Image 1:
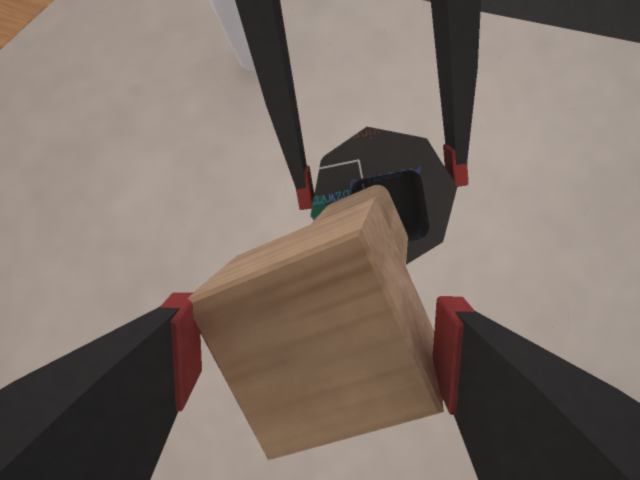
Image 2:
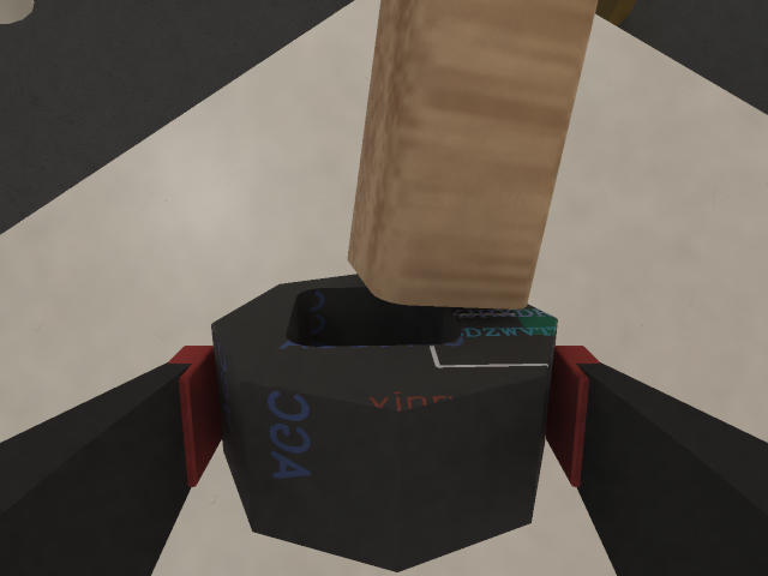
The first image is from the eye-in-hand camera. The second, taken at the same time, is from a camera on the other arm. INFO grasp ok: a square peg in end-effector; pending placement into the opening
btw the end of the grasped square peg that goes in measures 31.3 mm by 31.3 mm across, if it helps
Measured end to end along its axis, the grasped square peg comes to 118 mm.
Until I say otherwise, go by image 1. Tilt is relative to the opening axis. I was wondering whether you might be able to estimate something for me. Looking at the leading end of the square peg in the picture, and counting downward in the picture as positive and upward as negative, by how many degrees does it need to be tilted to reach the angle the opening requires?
+1.8°
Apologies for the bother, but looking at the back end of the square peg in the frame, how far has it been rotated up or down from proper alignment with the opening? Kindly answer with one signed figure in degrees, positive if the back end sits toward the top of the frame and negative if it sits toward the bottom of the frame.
-1.8°
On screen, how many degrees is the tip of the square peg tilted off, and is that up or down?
1.8°, up
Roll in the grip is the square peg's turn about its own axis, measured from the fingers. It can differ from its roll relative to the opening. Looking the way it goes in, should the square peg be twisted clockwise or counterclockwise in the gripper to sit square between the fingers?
It should be twisted clockwise in the gripper.
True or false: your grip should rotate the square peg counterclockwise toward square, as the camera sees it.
False
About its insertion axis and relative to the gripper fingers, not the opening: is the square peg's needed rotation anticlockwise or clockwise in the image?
clockwise
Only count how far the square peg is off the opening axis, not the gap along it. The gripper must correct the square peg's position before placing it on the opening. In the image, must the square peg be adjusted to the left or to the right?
To the right
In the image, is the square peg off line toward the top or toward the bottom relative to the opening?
Toward the bottom
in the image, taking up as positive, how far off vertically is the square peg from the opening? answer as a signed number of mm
-7 mm
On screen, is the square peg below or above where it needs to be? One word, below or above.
below
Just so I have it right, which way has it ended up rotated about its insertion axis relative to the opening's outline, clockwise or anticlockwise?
Anticlockwise
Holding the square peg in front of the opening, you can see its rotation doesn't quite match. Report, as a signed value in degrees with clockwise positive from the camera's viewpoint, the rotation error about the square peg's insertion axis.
-13.2 degrees
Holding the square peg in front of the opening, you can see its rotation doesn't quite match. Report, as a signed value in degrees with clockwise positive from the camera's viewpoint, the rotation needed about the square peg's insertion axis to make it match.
+13.2 degrees
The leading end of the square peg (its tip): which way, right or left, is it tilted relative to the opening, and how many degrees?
Right, 7.8°
